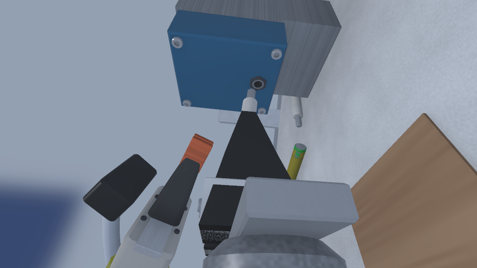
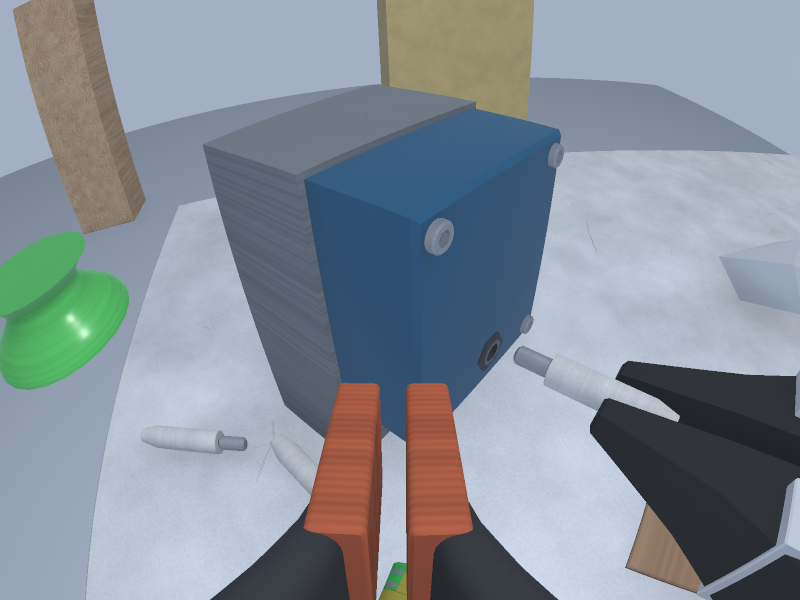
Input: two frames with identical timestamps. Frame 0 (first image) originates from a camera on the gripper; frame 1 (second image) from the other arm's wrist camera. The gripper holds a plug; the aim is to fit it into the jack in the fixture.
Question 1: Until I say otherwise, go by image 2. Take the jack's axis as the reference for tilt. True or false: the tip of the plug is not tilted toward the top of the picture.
True
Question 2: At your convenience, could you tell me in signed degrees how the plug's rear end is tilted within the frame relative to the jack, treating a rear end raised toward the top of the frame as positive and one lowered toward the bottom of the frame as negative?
+2°
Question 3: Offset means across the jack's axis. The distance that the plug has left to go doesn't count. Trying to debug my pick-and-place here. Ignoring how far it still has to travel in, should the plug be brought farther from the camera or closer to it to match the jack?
Farther
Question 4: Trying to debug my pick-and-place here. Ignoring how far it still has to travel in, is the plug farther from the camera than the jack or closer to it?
Closer
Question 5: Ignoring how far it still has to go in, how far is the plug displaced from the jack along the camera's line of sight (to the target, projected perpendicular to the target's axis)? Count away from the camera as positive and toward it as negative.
-3.2 mm
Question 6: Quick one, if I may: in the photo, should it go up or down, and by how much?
Down, 2.9 mm
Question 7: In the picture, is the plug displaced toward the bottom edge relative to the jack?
No
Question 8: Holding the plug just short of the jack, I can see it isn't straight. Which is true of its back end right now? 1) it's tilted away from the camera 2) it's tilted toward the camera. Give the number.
2
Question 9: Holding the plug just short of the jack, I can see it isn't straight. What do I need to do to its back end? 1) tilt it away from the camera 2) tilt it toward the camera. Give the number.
1
